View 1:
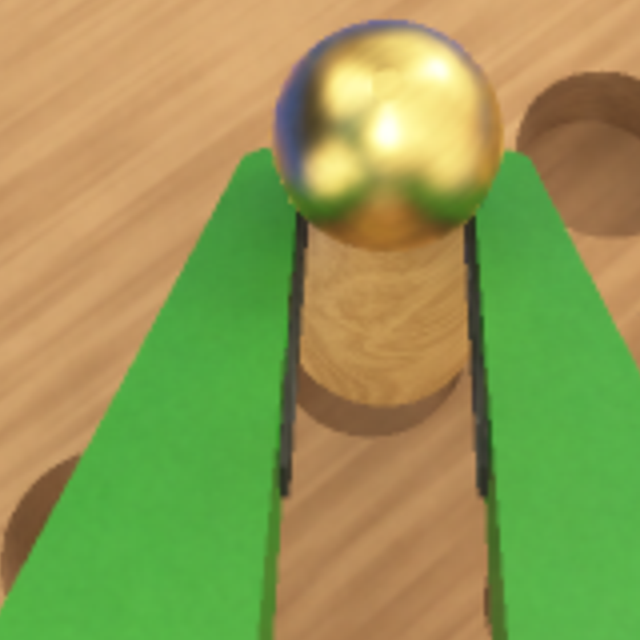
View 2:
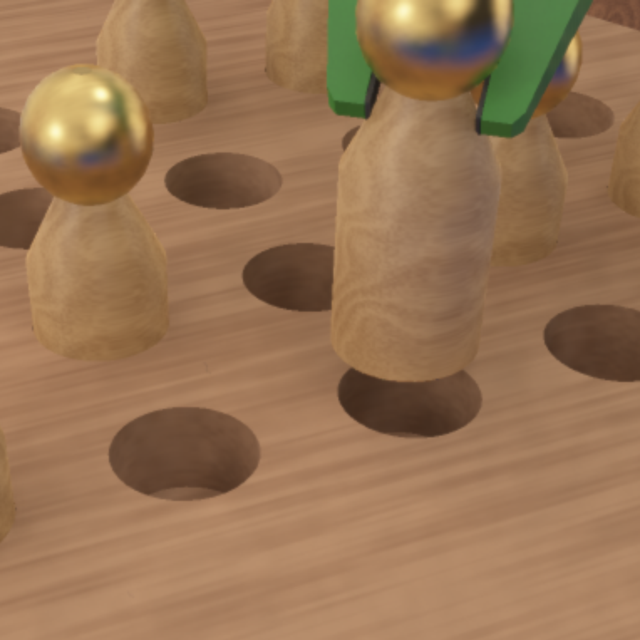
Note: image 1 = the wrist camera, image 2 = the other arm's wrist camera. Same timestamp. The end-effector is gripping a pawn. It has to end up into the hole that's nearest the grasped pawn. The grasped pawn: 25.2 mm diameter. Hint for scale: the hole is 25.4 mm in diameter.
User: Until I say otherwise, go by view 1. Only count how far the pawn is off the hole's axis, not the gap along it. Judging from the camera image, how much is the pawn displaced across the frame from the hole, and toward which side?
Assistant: 1.7 mm toward the right
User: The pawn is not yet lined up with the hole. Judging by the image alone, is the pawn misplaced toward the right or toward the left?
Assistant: Toward the right
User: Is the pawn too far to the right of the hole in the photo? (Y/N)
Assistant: Y
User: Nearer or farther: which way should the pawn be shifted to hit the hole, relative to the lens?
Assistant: Nearer
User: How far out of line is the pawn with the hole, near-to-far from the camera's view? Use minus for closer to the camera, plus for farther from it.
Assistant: +0.9 mm
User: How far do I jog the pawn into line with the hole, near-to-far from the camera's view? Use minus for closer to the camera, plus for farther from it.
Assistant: -0.9 mm
